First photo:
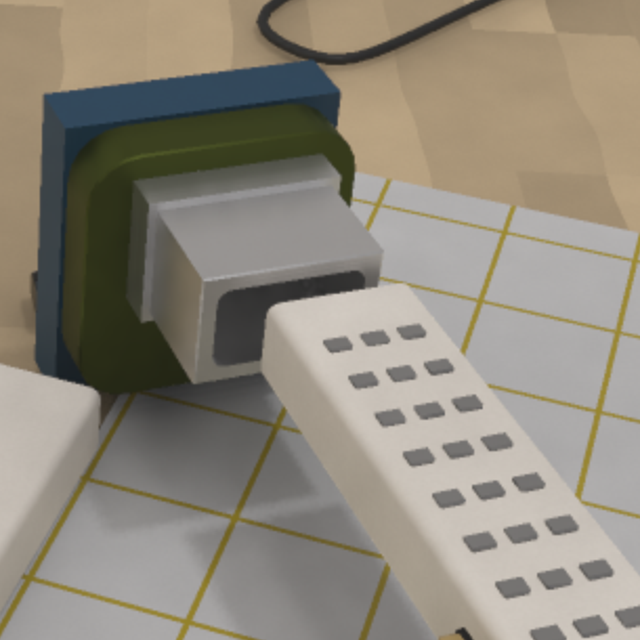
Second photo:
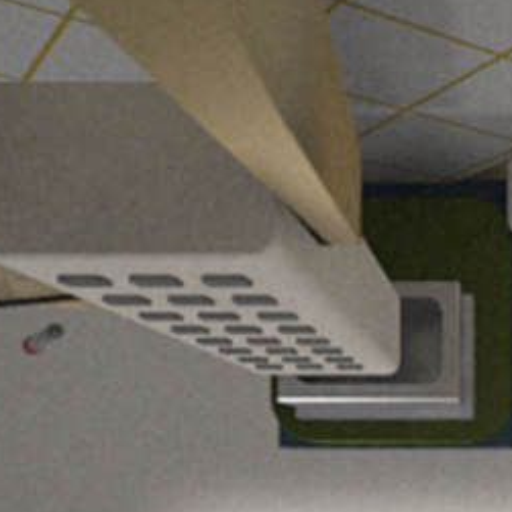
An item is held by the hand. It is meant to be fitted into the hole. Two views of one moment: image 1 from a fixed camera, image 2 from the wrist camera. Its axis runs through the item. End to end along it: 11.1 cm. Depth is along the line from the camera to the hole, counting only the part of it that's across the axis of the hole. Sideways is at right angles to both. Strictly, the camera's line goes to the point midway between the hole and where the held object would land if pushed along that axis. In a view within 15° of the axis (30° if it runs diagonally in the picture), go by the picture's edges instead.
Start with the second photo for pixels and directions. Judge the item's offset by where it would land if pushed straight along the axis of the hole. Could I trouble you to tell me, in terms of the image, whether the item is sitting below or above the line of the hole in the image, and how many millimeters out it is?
Above, 1 mm
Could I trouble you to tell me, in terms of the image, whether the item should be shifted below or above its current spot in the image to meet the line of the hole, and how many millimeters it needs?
Below, 1 mm
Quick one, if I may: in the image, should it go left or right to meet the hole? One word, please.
right
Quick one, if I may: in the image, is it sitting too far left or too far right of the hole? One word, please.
left
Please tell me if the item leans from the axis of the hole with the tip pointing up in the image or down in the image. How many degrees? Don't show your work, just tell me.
0.0°
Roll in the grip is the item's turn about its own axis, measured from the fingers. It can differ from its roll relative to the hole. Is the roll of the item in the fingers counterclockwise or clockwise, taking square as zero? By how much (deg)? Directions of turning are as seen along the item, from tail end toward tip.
0.0°
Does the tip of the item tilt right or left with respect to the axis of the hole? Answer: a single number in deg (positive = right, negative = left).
0.0
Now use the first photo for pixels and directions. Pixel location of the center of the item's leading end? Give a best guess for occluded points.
(334, 328)
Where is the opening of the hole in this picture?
(288, 318)
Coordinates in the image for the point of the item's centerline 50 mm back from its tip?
(443, 479)
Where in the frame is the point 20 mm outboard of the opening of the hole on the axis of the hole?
(328, 375)
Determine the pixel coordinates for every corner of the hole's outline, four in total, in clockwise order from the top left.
(218, 292), (366, 268), (356, 343), (211, 368)
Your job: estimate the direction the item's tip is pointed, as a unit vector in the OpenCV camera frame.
[-0.32, -0.53, 0.78]
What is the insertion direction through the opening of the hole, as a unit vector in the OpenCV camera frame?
[-0.32, -0.53, 0.78]
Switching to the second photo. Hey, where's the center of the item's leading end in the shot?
(325, 332)
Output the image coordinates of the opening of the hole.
(368, 340)
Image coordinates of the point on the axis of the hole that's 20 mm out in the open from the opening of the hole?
(353, 326)
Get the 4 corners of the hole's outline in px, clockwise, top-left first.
(293, 297), (442, 297), (442, 384), (293, 384)
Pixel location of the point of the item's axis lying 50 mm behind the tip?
(268, 286)
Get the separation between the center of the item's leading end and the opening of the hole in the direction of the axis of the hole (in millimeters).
4 mm
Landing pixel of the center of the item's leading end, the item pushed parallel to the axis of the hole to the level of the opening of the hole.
(329, 335)
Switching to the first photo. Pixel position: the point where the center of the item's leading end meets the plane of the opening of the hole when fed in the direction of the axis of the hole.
(326, 317)
